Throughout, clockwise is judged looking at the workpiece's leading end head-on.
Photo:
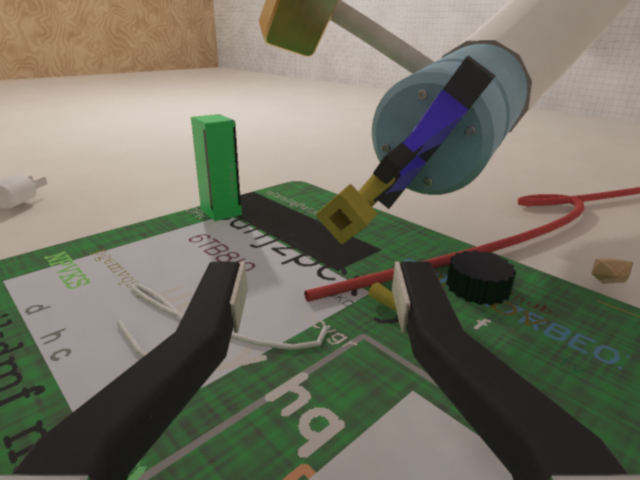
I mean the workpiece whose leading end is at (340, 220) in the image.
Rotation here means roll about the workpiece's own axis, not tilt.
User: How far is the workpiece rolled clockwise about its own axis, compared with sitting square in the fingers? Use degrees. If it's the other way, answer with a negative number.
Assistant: 12

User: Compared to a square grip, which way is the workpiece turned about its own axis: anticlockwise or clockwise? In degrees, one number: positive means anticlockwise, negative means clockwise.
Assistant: -12
